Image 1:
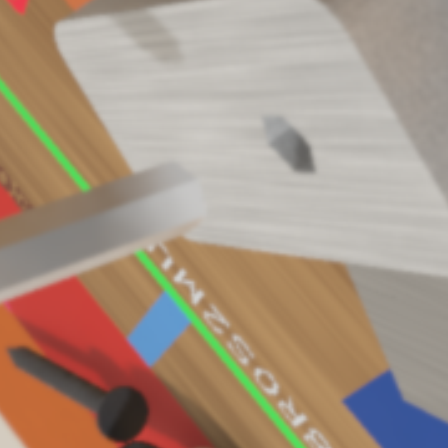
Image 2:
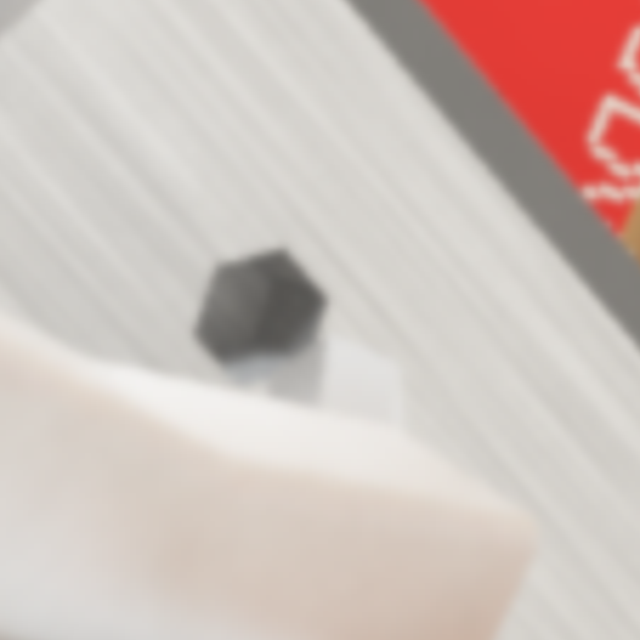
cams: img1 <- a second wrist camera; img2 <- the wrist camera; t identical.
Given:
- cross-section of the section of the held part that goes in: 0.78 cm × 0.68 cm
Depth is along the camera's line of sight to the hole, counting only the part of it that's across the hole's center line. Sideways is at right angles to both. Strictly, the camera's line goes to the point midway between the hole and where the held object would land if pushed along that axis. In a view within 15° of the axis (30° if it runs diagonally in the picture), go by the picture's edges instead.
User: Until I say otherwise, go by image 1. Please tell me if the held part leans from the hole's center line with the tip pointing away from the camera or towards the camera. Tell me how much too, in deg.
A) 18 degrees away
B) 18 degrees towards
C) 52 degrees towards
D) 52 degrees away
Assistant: A

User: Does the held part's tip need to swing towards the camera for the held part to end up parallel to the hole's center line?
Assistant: Yes

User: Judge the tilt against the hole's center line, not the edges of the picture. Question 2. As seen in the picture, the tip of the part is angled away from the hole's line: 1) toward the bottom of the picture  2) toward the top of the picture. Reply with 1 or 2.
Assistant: 1

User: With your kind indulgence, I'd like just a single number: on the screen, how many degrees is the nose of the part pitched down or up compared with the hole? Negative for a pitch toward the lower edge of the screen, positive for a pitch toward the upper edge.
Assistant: -13°

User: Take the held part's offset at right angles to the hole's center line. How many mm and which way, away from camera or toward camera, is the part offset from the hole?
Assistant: 1 mm away from the camera.

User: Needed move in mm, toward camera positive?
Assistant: 1 mm

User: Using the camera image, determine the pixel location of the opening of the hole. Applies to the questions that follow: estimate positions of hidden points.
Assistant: [288, 144]

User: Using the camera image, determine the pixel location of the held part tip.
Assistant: [184, 195]

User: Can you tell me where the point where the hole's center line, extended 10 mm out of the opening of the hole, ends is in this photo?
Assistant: [216, 197]

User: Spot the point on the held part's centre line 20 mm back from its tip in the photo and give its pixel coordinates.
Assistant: [30, 250]

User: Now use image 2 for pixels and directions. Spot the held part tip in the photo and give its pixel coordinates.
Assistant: [337, 402]

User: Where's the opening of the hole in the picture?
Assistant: [261, 317]

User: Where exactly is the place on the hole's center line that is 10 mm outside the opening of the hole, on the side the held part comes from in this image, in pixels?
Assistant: [321, 348]

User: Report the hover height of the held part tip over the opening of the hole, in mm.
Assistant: 12 mm

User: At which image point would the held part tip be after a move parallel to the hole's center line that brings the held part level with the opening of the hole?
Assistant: [263, 362]

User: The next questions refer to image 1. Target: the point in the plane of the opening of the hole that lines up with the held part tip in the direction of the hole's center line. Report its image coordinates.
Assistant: [271, 131]
